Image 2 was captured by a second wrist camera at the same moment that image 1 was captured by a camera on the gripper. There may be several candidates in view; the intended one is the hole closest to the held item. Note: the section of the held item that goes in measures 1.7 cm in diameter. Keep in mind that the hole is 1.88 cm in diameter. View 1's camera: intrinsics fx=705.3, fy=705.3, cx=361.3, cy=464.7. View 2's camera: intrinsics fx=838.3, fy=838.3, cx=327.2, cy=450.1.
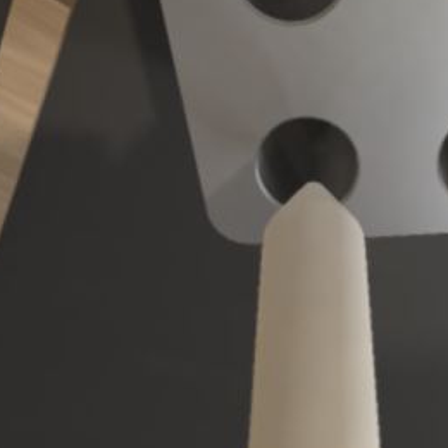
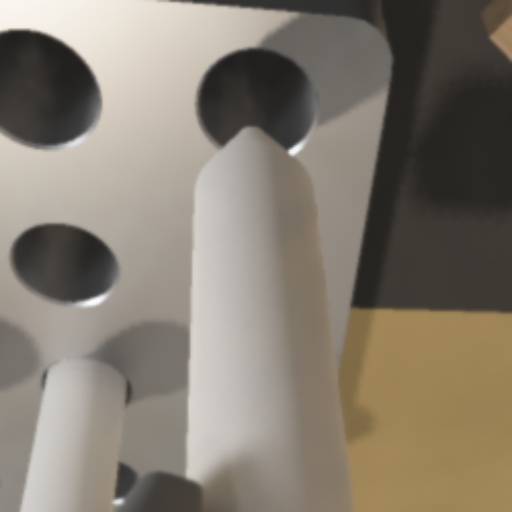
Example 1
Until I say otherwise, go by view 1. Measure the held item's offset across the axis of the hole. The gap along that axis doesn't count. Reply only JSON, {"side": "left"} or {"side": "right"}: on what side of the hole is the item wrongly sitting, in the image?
{"side": "right"}
